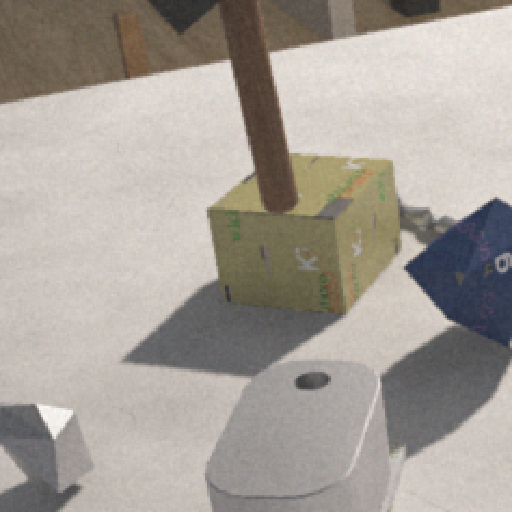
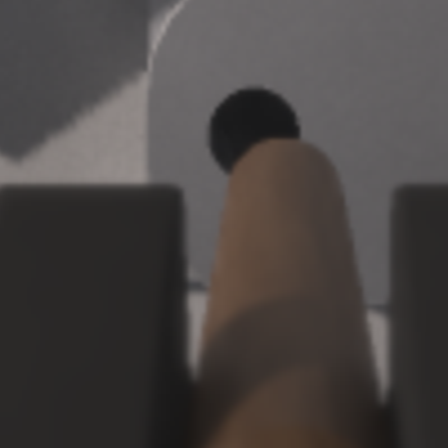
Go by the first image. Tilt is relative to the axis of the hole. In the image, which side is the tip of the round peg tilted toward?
Right
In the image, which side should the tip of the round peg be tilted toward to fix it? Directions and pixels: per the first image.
Left
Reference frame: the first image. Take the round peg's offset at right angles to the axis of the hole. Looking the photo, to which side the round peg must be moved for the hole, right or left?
Right
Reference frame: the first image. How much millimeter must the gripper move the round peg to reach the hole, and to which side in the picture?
1 mm to the right
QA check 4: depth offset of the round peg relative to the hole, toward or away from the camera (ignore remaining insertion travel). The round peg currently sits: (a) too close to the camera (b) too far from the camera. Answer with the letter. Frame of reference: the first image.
a
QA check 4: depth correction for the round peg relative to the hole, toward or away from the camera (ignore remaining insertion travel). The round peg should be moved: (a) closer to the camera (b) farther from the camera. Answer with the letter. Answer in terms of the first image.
b
